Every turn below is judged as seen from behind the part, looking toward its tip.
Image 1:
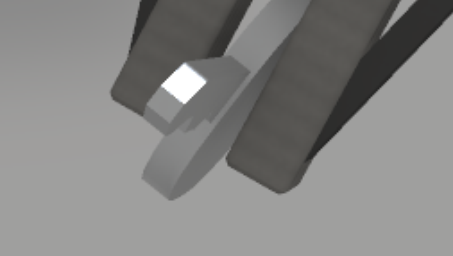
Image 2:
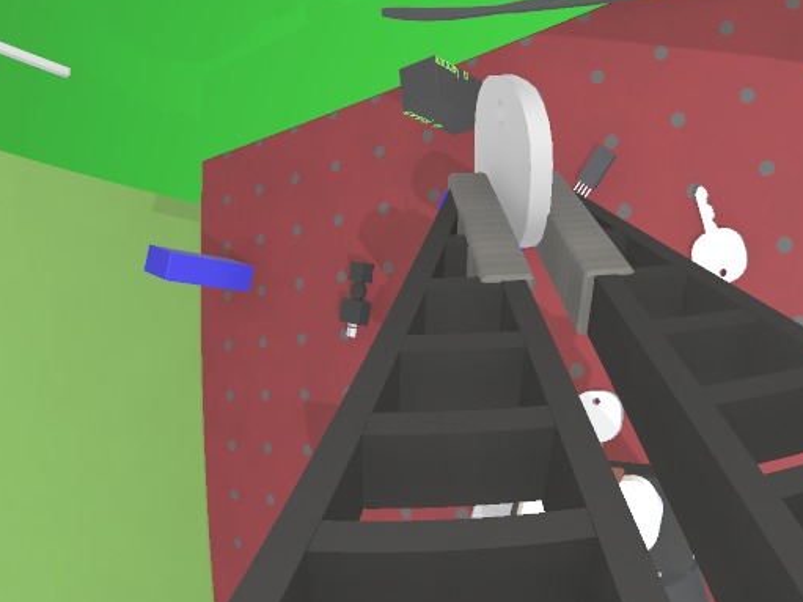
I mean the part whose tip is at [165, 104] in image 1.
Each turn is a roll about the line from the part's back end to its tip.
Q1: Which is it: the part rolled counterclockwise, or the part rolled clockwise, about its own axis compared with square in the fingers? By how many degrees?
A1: 9° counterclockwise
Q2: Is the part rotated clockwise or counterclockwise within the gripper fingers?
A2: counterclockwise
